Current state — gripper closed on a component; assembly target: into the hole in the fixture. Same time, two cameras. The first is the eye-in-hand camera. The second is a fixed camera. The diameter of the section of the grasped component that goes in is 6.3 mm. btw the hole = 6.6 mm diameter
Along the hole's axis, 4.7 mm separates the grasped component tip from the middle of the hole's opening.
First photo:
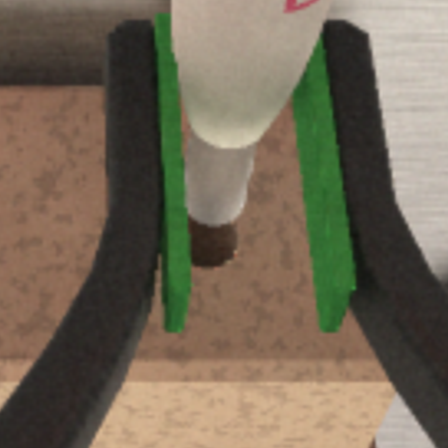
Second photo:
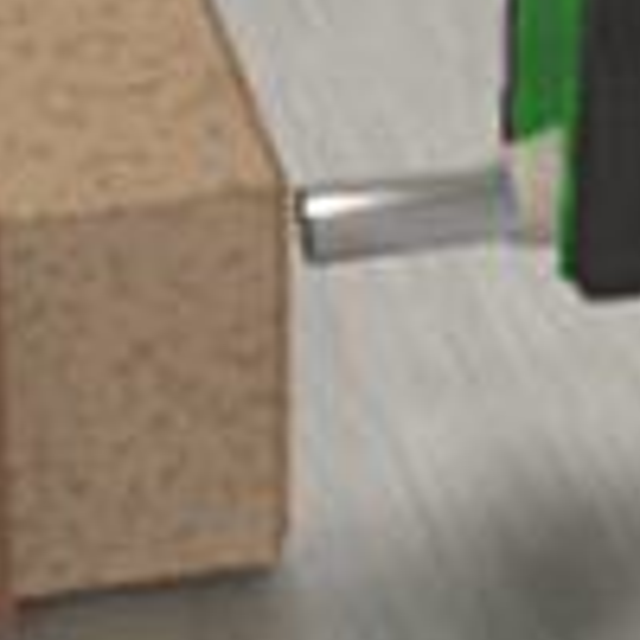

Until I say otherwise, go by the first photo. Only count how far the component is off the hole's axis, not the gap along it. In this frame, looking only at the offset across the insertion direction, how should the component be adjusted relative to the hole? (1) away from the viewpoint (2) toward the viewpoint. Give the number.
2
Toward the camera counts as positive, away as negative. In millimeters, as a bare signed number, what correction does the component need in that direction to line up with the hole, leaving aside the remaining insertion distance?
1.8
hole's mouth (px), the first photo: (205, 237)
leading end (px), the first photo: (212, 198)
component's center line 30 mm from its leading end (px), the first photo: (245, 16)
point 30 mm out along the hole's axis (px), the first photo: (236, 66)
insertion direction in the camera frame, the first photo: [0.00, 0.60, 0.80]
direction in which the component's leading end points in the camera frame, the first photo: [0.00, 0.60, 0.80]
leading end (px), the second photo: (303, 225)
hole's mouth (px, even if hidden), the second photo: (241, 210)
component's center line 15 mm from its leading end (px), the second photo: (499, 199)
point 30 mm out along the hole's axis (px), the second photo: (633, 158)
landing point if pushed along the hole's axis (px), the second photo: (242, 233)
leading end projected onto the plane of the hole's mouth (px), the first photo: (208, 221)
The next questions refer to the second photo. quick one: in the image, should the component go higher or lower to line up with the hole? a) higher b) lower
a
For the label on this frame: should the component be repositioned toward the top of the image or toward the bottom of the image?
Top
